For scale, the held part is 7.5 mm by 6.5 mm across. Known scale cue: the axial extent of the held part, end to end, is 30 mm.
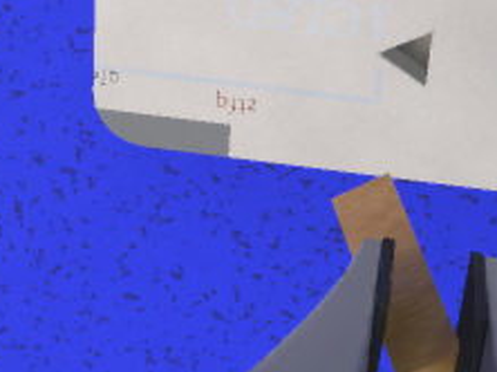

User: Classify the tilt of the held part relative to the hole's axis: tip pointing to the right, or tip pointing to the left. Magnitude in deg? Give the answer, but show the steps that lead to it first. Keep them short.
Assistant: Tip at x=366, y=197
20 mm back along its center line: x=411, y=313
If it were straight, that would be at x=351, y=280
The difference has a component of 64.0 px to the right
At about 9.21 px/mm, that's 64.0 / 9.21 = 6.9 mm
Its tail end leans asin(6.9 / 20) = 20° that way, so its tip points to the left
So: Left, 20°

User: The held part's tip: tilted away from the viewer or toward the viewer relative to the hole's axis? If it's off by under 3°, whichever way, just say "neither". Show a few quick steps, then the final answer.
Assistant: Tip at x=366, y=197
20 mm back along its center line: x=411, y=313
If it were straight, that would be at x=351, y=280
The difference has a component of 30.6 px away from the viewer
At about 7.96 px/mm, that's 30.6 / 7.96 = 3.8 mm
Its tail end leans asin(3.8 / 20) = 11° that way, so its tip points toward the viewer
So: Toward

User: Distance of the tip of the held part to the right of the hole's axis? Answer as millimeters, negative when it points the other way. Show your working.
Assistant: Tip at x=366, y=197, hole at x=412, y=58
Gap along the axis ≈ 37.7 mm
Pushed straight in, it lands at x=387, y=76
Its miss has a component of 21.4 px to the left
Scale that way ≈ 7.28 px/mm
Offset = 21.4 / 7.28 = 2.9 mm
So: -2.9

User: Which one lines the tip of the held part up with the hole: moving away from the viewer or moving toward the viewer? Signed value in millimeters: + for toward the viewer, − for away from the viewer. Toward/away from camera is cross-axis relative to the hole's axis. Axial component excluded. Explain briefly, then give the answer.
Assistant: Tip at x=366, y=197, hole at x=412, y=58
Gap along the axis ≈ 37.7 mm
Pushed straight in, it lands at x=387, y=76
Its miss has a component of 22.2 px away from the viewer
Scale that way ≈ 6.83 px/mm
Offset = 22.2 / 6.83 = 3.3 mm
So: 3.3
